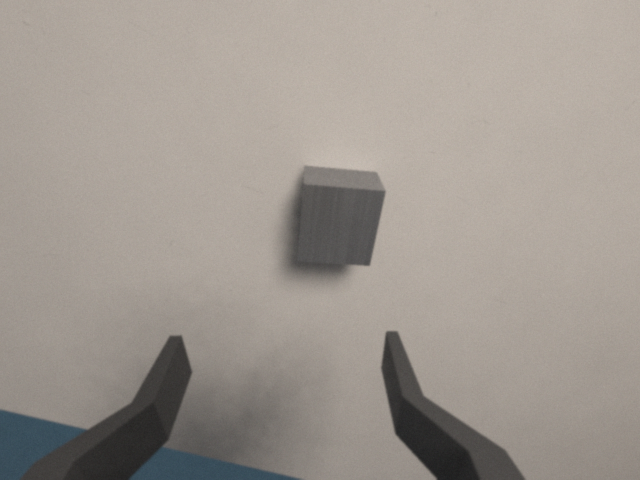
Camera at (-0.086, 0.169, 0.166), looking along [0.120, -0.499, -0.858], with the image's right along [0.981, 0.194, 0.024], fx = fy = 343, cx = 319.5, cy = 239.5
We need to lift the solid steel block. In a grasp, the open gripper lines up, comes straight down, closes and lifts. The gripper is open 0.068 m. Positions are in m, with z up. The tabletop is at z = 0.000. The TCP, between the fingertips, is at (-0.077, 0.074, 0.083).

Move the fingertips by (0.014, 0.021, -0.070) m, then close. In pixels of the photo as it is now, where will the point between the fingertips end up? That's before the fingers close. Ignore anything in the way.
(327, 214)

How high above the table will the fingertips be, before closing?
0.013 m

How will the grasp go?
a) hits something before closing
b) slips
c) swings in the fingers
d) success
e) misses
d

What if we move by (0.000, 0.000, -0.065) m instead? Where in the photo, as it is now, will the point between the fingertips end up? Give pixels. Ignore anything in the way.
(293, 251)

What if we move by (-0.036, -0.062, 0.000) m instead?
(181, 442)

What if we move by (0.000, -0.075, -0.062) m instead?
(274, 355)

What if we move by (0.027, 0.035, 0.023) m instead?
(406, 340)

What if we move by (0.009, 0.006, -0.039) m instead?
(313, 275)

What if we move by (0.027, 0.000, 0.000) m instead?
(361, 361)

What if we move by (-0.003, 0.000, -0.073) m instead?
(288, 242)
